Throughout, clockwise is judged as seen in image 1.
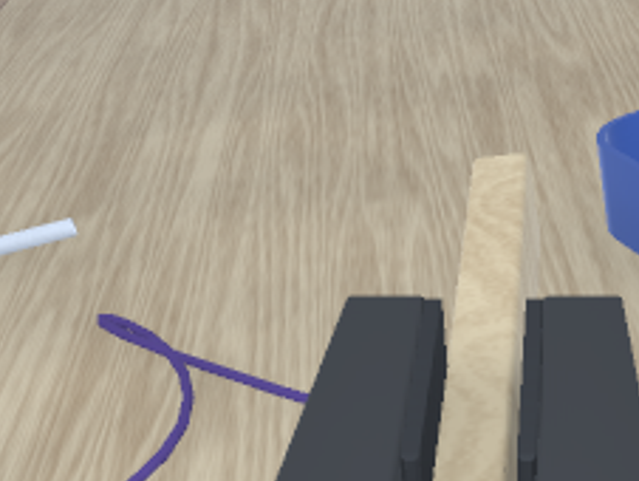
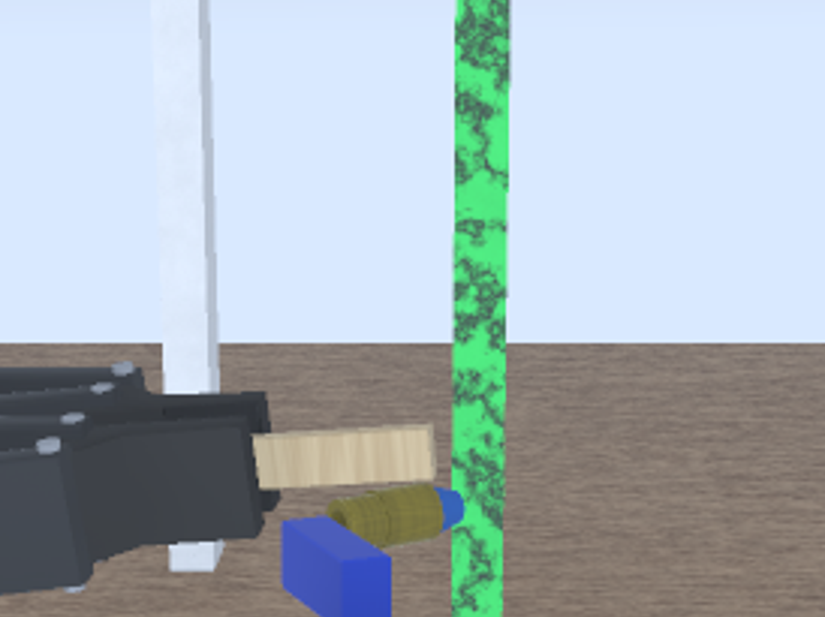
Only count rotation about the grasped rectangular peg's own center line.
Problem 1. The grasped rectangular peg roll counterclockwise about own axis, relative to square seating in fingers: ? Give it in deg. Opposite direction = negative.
7
